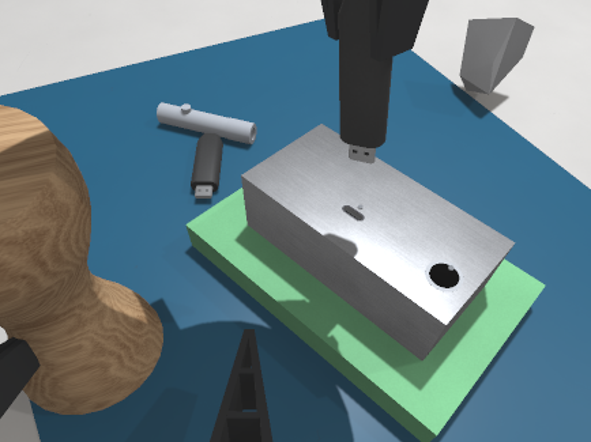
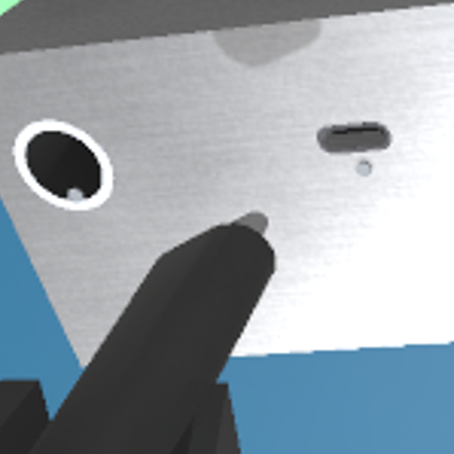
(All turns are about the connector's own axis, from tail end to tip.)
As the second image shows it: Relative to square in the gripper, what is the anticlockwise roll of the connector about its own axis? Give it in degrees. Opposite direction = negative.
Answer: 30

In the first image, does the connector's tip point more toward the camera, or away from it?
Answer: Away

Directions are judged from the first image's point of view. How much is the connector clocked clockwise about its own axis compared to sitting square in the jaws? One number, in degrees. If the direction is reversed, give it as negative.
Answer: -30
